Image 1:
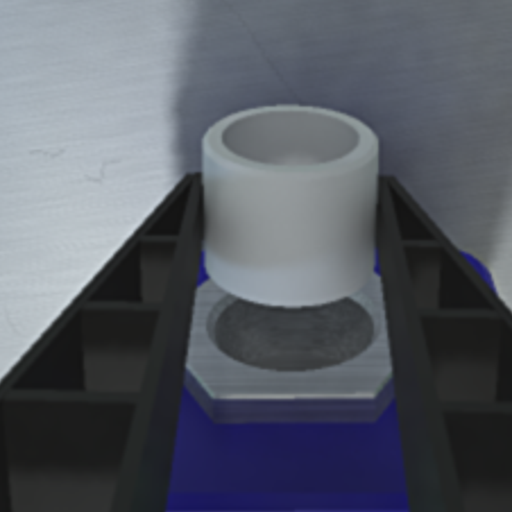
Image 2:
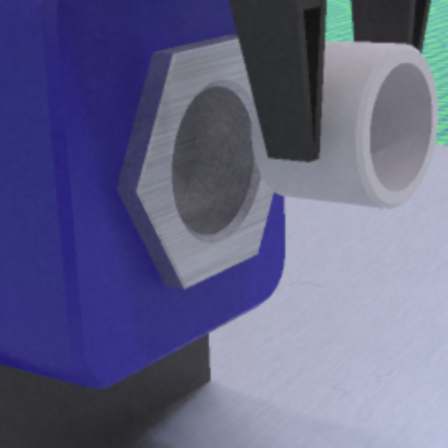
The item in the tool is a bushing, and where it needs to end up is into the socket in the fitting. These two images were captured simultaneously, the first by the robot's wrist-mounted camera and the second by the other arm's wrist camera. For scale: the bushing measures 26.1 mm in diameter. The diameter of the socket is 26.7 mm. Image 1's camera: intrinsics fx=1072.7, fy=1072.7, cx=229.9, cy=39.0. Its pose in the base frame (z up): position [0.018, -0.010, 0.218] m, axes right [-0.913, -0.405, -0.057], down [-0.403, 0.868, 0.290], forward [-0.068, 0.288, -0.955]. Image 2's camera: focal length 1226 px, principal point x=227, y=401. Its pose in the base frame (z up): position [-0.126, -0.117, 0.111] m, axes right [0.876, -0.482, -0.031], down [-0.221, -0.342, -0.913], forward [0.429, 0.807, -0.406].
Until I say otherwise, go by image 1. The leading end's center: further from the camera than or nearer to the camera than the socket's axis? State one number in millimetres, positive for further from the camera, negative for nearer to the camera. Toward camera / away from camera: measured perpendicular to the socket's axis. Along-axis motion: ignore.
-9.0
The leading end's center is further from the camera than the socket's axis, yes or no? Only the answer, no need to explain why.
no
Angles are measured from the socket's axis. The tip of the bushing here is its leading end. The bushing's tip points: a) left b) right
a
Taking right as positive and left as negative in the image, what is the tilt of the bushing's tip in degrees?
-2°
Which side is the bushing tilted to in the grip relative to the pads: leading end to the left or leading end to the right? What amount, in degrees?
0°
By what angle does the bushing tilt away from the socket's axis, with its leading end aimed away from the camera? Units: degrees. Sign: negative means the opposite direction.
2
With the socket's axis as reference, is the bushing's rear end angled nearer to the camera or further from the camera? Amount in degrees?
nearer, 2°
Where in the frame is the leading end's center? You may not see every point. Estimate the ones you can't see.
x=289, y=259
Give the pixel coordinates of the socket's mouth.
x=293, y=320
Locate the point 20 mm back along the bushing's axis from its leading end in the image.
x=290, y=140
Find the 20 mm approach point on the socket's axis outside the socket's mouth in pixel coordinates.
x=289, y=210
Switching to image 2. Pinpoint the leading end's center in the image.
x=295, y=119
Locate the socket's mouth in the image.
x=219, y=162
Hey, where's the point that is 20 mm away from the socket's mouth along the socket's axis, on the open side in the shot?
x=315, y=174
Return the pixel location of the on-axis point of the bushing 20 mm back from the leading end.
x=398, y=127
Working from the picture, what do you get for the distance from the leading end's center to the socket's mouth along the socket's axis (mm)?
16.1 mm
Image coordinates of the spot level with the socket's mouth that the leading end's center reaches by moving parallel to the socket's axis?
x=218, y=112
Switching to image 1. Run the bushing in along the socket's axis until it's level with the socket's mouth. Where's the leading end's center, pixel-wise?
x=292, y=351
